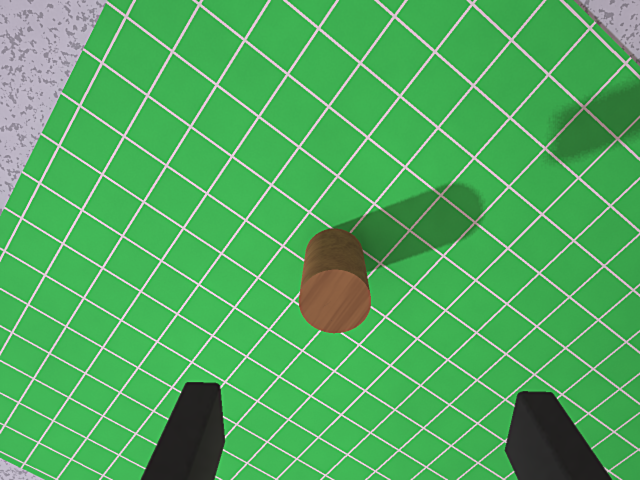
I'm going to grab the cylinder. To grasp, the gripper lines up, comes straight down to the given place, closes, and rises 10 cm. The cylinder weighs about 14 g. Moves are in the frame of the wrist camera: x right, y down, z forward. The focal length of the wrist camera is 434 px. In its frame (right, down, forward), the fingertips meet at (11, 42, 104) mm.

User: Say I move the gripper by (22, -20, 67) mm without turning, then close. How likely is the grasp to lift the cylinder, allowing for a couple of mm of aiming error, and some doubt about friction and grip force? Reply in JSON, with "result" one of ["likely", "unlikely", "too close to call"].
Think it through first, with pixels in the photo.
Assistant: Open fingertips: (316, 294) and (489, 298)
Their height above the table: 29 mm
Way in: a finger hits the cylinder at (312, 290).
Answer: {"result": "unlikely"}

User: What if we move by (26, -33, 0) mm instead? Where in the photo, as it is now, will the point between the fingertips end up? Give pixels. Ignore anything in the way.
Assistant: (473, 276)

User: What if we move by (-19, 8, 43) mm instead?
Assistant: (294, 388)

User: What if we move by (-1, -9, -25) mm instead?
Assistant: (374, 425)

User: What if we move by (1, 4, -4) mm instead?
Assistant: (370, 439)

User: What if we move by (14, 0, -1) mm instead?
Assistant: (423, 417)
